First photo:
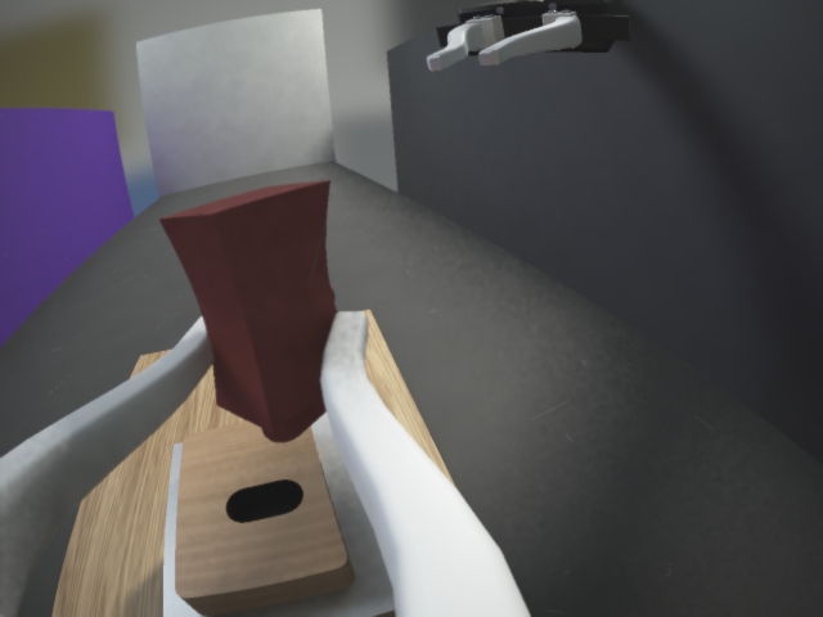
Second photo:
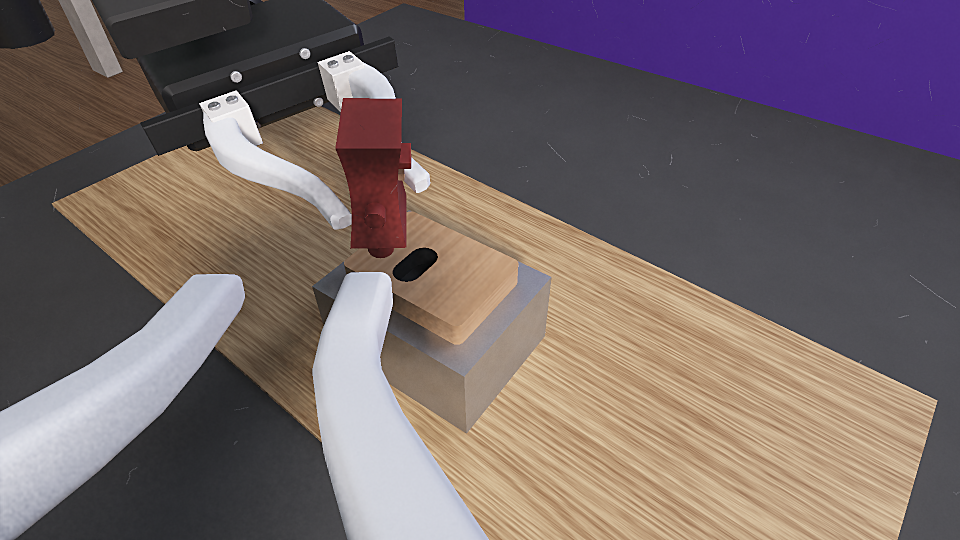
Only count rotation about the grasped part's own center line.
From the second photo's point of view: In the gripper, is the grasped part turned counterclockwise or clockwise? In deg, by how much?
clockwise, 31°
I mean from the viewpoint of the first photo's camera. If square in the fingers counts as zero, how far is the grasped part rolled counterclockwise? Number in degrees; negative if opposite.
-31
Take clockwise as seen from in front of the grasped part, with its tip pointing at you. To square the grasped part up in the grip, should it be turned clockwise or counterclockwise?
clockwise
